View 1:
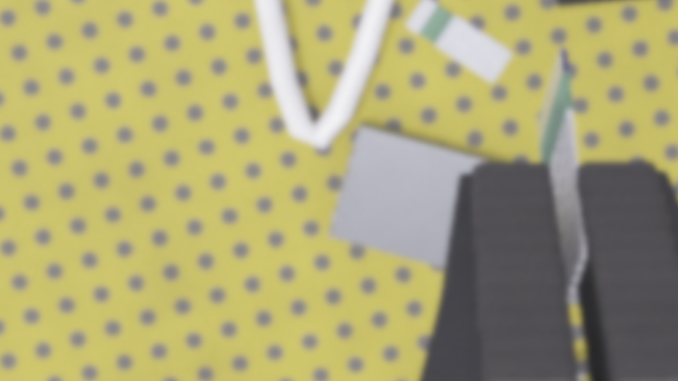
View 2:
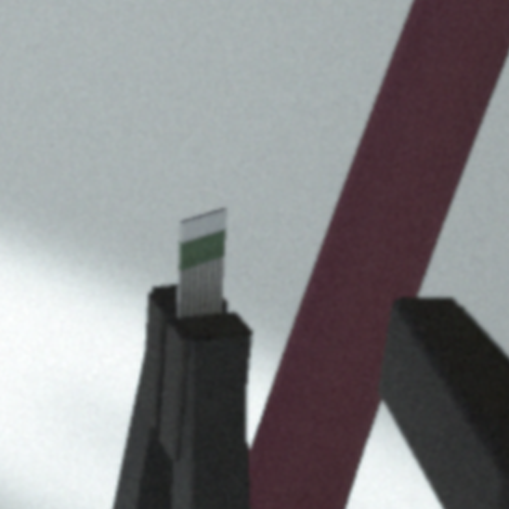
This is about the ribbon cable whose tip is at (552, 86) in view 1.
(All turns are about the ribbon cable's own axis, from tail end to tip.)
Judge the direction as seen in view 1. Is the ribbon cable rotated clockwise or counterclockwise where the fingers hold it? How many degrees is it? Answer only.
13 degrees clockwise
